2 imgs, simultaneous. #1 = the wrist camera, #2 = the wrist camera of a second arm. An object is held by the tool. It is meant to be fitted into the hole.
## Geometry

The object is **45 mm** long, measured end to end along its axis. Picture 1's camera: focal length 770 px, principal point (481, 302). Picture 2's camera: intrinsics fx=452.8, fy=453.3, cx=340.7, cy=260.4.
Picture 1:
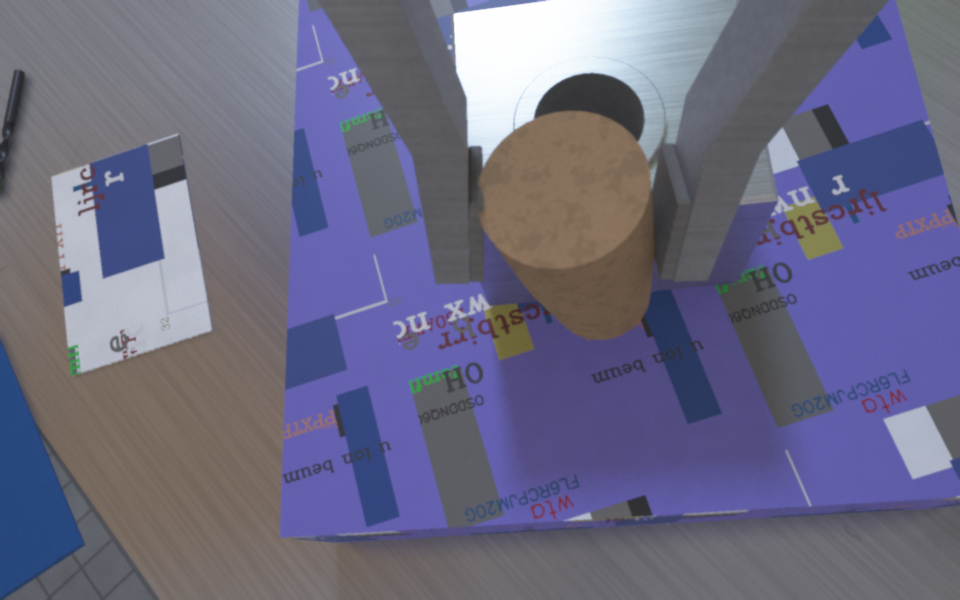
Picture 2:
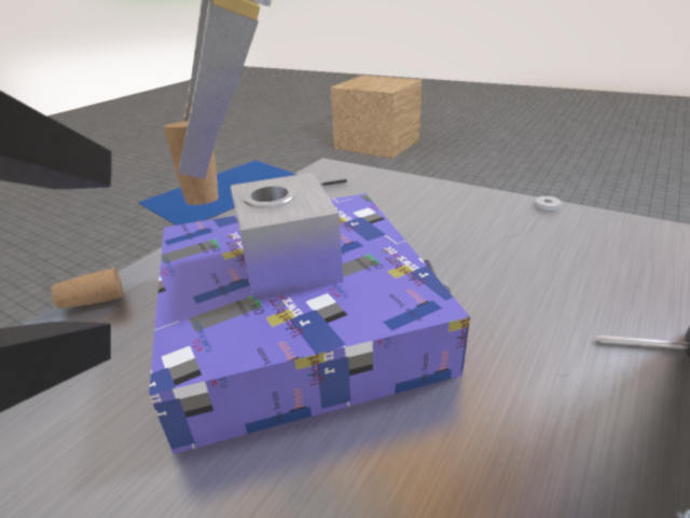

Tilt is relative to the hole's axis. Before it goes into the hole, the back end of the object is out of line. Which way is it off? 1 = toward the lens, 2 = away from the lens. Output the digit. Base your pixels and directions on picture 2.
2
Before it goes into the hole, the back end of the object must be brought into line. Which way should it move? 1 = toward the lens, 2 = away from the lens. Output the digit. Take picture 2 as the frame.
1
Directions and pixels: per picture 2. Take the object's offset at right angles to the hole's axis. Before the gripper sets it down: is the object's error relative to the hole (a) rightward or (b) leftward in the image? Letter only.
b
